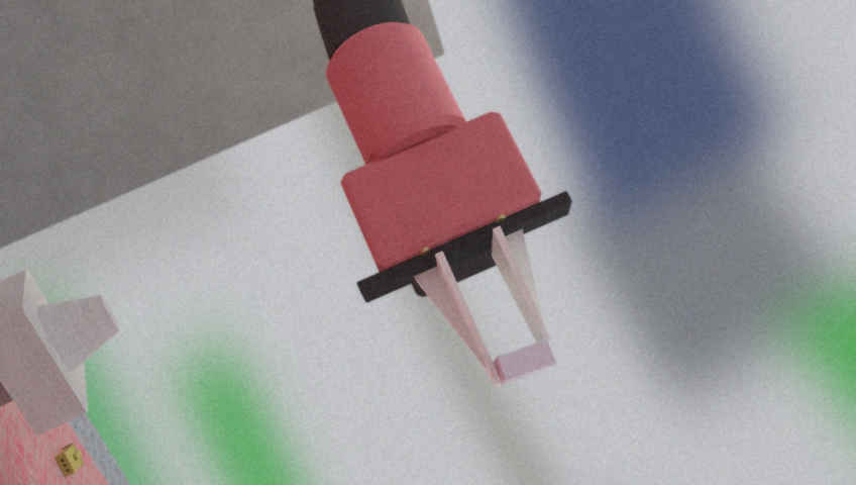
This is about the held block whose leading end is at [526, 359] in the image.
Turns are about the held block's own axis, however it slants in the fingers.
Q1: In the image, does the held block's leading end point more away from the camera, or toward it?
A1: toward

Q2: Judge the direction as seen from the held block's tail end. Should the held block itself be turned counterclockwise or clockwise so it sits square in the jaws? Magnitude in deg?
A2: 6 degrees clockwise
